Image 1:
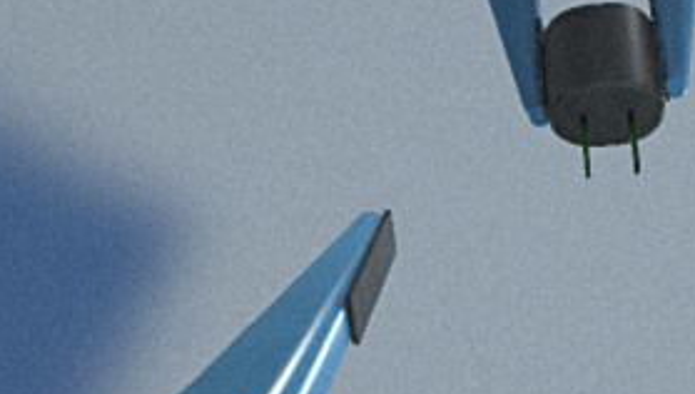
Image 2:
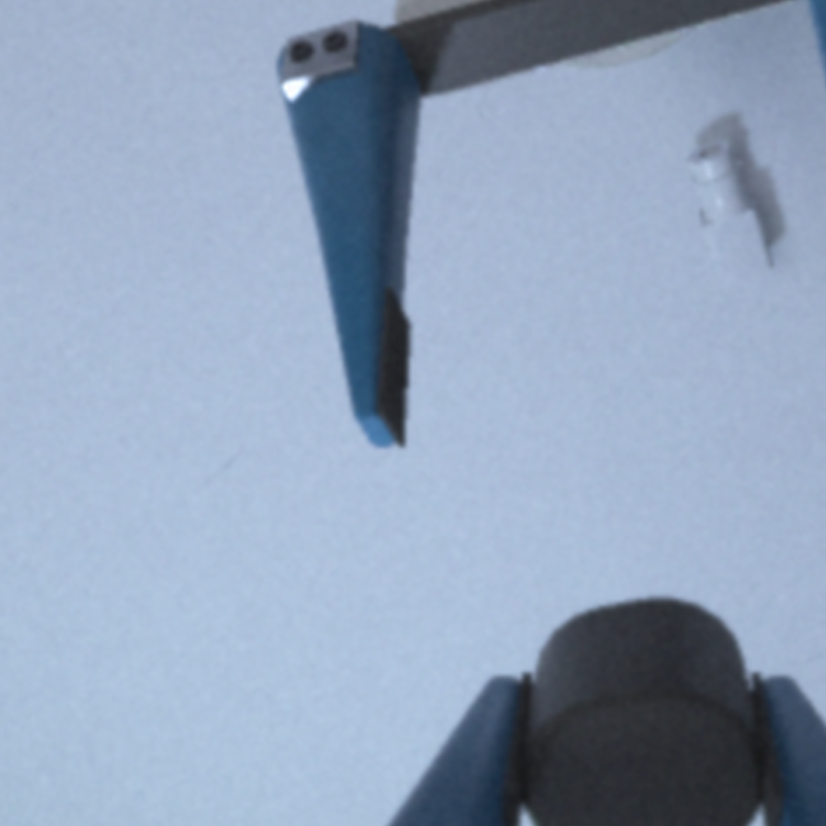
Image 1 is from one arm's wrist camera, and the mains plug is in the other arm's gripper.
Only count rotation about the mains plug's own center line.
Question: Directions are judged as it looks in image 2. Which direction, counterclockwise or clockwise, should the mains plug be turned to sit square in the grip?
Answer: Clockwise
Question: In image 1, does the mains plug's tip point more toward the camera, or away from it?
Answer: Toward
